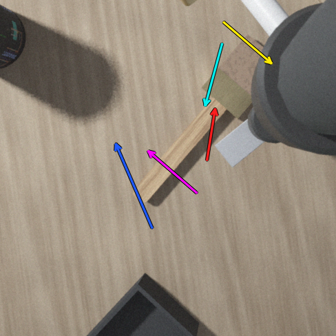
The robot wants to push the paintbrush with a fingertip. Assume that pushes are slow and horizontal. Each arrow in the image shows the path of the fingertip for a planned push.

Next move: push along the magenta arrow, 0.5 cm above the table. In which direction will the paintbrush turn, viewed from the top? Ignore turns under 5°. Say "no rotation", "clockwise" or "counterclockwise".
clockwise
